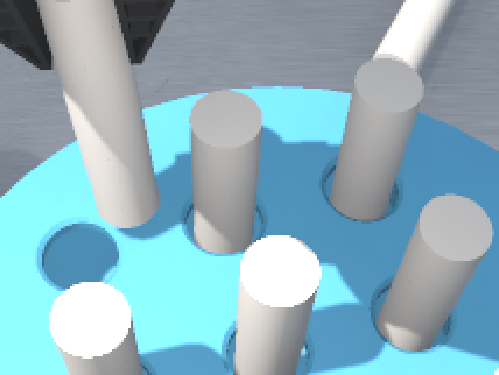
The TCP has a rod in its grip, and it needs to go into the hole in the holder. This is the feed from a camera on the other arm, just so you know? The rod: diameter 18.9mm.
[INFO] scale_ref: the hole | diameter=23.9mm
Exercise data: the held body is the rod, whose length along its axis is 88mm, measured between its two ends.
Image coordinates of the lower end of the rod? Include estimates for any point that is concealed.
(128, 202)

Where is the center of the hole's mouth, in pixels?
(79, 254)

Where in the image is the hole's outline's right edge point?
(117, 245)

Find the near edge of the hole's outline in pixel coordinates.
(86, 288)

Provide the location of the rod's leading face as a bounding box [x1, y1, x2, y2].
[97, 177, 159, 228]

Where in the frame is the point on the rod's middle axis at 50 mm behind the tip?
(100, 88)

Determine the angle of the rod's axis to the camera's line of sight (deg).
38°

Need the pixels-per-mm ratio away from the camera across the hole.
2.9

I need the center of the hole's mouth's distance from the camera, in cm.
27.0 cm

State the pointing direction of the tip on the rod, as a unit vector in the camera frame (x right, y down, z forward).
[0.09, 0.46, 0.88]

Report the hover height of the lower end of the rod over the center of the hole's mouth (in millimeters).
9 mm

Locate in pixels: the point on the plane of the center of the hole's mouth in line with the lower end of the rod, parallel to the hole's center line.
(130, 216)

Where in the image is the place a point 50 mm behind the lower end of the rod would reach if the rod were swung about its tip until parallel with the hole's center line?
(112, 101)

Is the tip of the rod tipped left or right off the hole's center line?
right

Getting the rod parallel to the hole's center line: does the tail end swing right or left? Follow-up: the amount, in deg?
right, 2°

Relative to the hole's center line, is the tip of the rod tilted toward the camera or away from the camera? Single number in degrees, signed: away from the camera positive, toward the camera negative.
-6

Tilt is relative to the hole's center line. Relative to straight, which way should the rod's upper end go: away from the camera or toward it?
Its upper end should go toward the camera.

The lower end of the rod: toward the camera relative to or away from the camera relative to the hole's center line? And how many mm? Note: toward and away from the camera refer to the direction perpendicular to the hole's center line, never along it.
away, 9 mm

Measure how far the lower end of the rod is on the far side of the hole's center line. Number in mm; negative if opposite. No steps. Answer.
9

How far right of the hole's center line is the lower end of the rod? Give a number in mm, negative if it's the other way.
18

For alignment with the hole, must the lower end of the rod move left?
yes
